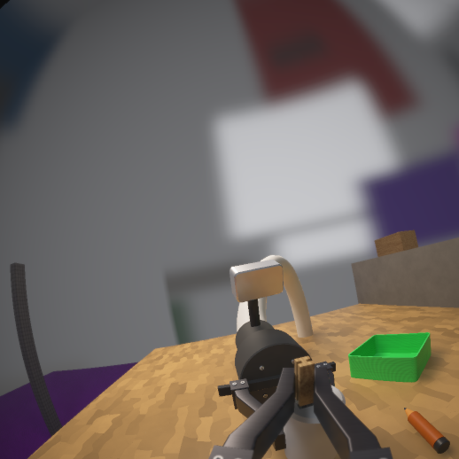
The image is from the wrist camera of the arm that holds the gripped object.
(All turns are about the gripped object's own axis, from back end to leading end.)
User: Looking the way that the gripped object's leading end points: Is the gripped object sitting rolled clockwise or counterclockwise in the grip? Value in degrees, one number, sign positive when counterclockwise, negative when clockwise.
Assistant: +22.7
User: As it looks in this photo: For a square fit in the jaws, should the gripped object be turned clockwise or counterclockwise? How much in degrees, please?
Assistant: clockwise, 22.7 degrees
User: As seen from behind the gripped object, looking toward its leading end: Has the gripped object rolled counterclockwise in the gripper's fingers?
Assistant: yes
